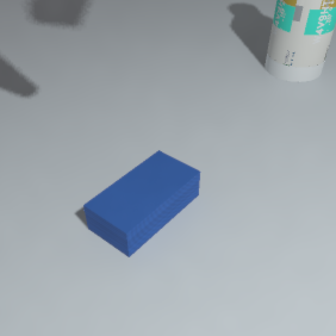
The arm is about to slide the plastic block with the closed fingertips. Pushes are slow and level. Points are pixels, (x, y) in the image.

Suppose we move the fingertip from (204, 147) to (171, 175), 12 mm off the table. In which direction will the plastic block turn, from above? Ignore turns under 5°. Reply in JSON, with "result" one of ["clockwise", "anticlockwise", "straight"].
{"result": "straight"}
